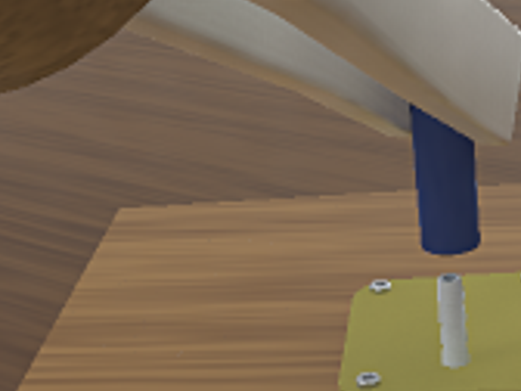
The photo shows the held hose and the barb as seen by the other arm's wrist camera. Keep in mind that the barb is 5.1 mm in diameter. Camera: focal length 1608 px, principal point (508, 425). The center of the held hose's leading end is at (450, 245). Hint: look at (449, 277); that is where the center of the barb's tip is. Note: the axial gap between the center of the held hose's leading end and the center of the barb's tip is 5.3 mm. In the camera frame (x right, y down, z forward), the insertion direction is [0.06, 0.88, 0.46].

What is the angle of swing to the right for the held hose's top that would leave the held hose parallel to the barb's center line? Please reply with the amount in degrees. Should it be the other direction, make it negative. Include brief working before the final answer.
Bottom at (450, 245)
20 mm back along its center line: (442, 133)
If it were straight, that would be at (442, 133)
The difference has a component of 0.6 px to the right
At about 5.98 px/mm, that's 0.6 / 5.98 = 0.1 mm
Its top leans asin(0.1 / 20) = 0° that way
Answer: 0
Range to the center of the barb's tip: 28.1 cm
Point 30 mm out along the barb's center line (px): (436, 109)
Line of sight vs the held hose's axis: 69°
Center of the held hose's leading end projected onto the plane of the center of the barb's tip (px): (453, 273)
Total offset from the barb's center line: 1.8 mm
